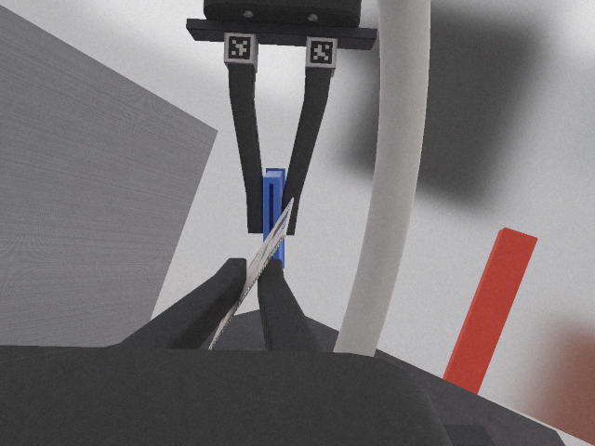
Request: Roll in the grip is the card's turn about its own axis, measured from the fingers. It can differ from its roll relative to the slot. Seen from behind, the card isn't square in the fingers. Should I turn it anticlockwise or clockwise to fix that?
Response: anticlockwise
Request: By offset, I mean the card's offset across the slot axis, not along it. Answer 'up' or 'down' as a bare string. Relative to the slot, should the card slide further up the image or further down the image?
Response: up
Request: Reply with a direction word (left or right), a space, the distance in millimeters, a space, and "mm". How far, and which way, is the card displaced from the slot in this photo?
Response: left 2 mm
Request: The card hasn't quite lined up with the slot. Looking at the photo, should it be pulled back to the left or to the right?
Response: It should be pulled back to the right.
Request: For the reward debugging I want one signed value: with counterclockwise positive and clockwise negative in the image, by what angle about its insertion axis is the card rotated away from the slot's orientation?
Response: -31.6°
